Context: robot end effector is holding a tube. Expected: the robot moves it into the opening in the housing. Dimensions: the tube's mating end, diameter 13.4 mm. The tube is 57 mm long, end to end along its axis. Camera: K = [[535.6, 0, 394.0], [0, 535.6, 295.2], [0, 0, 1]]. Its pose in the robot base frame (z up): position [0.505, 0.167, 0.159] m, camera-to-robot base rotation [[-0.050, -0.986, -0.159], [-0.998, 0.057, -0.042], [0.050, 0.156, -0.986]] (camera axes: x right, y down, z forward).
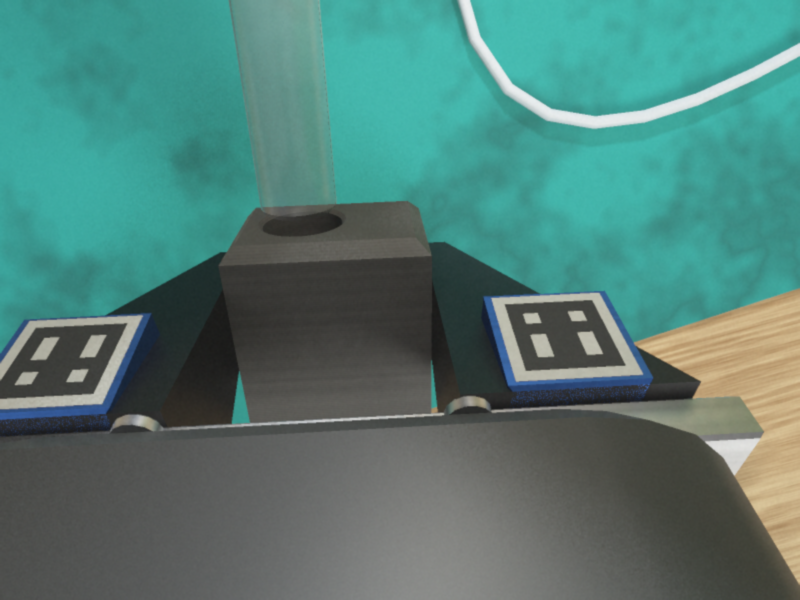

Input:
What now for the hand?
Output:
It's lined up and straight, so guide it straight in.

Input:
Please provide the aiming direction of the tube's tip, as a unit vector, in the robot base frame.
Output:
[-0.95, 0.00, -0.32]

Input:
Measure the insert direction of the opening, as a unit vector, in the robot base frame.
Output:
[-0.95, 0.00, -0.32]

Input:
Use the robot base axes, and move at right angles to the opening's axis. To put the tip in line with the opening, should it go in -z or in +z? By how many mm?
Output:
+z, 0.3 mm
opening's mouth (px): (302,220)
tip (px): (299,209)
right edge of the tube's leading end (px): (333,206)
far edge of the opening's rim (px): (301,208)
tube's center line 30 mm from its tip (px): (277,20)
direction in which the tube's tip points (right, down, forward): [0.03, 0.89, 0.46]
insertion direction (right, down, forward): [0.03, 0.89, 0.46]
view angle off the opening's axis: 71°
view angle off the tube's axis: 72°
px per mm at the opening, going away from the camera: 1.8
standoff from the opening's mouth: 2.1 mm
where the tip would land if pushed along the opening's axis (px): (300,220)
